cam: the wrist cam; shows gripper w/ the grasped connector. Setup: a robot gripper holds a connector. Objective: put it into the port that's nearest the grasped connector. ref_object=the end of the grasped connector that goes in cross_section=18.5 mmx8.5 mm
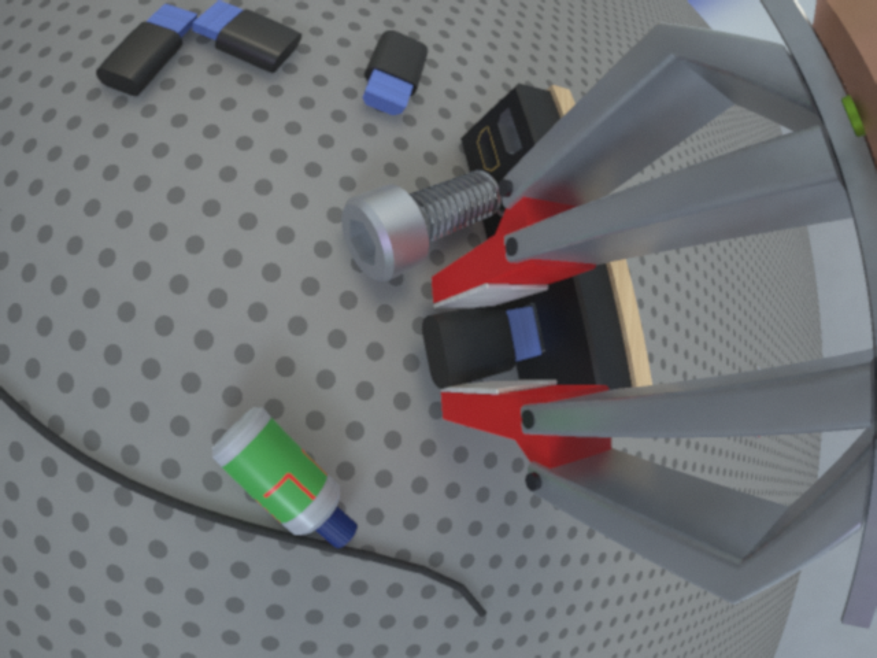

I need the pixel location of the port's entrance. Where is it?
(532, 328)
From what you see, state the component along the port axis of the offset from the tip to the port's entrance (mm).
0.5 mm
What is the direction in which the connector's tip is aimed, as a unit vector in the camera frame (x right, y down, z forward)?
[0.83, -0.15, 0.54]
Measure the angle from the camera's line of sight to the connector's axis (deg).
45°
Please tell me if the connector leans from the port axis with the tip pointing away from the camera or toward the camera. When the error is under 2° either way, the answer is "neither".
Away
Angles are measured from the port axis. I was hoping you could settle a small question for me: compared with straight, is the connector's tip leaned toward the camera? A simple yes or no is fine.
No
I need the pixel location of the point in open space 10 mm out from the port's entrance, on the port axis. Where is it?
(513, 332)
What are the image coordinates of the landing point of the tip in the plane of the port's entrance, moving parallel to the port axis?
(530, 331)
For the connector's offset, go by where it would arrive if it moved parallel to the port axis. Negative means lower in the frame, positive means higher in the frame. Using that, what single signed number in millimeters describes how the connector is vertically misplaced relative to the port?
-0.9 mm
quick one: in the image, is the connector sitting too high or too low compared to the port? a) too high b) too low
b
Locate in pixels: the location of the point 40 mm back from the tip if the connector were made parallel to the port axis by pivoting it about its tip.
(442, 351)
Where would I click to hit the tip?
(529, 331)
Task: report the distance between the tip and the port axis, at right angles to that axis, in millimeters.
1.8 mm
